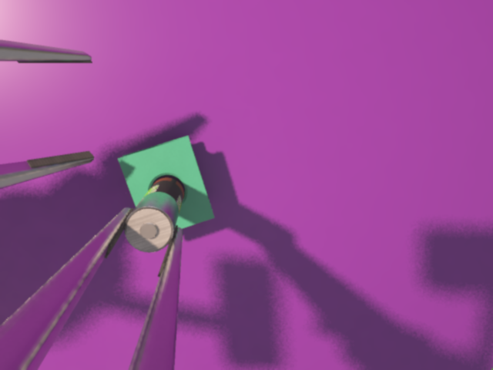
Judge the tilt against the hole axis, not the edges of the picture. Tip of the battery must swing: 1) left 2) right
1

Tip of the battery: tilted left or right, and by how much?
Right by 3.0°

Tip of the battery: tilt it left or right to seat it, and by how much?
Left by 3.0°
